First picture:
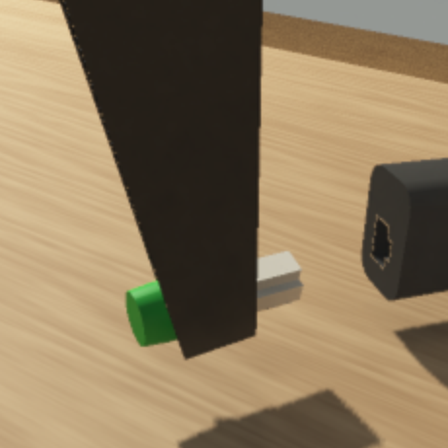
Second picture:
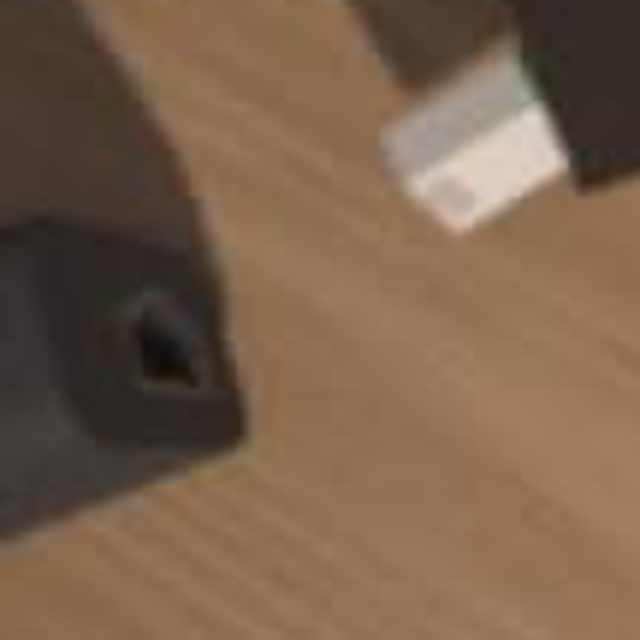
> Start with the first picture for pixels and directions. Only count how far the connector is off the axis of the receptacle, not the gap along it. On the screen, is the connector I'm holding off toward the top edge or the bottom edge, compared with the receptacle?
bottom
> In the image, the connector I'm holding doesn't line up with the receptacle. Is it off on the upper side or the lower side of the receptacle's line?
lower
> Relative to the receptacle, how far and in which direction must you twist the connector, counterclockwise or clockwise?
Twist it 16° counterclockwise.
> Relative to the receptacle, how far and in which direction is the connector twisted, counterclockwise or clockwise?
It's twisted 16° clockwise.
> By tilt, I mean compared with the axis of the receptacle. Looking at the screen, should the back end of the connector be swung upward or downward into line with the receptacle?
upward
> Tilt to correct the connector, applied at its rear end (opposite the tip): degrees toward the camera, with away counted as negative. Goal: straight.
-8°
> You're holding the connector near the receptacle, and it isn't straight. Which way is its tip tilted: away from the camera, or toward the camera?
away
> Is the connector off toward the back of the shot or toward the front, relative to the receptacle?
Toward the front
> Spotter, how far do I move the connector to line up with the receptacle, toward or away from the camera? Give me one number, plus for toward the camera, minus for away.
-4.7 mm
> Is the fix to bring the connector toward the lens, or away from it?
Away from the lens, 4.7 mm.
